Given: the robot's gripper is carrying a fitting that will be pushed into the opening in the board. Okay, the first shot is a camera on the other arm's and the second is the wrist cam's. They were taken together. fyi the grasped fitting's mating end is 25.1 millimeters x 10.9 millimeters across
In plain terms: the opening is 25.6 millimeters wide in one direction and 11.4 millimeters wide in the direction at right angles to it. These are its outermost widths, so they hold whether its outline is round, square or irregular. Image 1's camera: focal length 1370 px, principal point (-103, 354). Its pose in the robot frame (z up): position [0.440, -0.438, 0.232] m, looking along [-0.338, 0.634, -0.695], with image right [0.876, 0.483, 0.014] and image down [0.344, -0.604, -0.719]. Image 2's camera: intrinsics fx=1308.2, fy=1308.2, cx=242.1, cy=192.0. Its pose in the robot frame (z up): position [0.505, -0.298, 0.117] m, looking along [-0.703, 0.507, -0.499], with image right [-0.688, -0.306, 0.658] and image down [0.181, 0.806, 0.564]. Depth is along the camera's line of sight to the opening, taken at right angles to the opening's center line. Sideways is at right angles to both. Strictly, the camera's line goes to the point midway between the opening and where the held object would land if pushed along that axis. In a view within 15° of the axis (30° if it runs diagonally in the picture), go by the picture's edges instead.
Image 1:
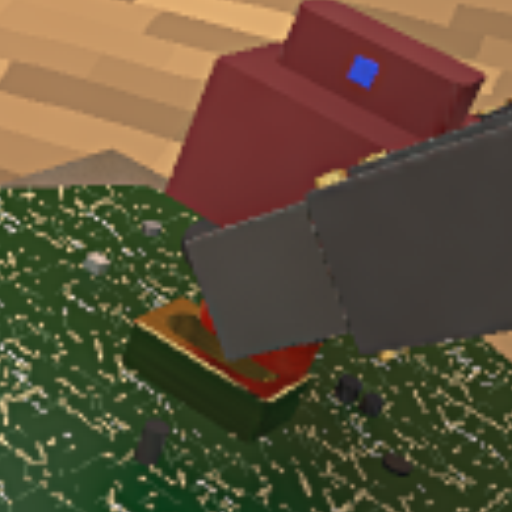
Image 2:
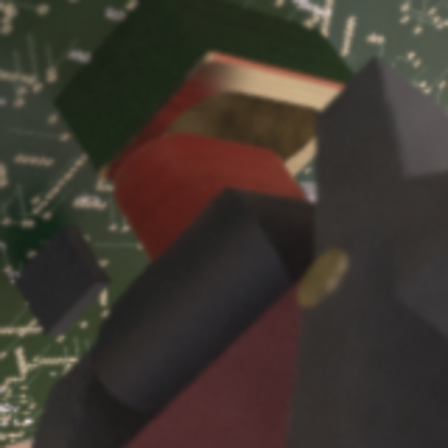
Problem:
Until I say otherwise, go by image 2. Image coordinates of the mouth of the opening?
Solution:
(244, 135)

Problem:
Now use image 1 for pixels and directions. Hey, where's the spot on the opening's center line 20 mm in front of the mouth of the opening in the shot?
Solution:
(255, 261)

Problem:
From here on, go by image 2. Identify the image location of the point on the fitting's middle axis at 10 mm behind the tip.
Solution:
(242, 243)

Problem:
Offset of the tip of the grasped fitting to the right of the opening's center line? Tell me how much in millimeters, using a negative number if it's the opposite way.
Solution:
-7

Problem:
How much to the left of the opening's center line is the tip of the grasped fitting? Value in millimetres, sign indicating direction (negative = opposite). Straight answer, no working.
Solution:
+7

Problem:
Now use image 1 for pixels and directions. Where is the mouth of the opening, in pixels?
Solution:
(222, 346)

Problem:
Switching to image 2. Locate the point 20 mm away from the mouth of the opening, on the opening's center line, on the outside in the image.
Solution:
(345, 277)

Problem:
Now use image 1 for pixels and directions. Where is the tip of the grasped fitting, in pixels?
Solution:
(251, 343)

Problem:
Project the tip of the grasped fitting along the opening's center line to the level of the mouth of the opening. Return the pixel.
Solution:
(250, 345)

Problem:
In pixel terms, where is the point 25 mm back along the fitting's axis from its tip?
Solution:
(299, 239)

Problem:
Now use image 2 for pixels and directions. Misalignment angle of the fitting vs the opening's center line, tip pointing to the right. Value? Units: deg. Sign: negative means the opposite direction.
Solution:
+1

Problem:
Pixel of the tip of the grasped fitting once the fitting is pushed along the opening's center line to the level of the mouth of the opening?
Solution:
(194, 168)

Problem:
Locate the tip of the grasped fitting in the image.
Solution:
(197, 172)

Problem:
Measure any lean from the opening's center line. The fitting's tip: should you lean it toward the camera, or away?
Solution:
toward

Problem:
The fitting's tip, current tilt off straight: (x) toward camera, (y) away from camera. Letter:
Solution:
y
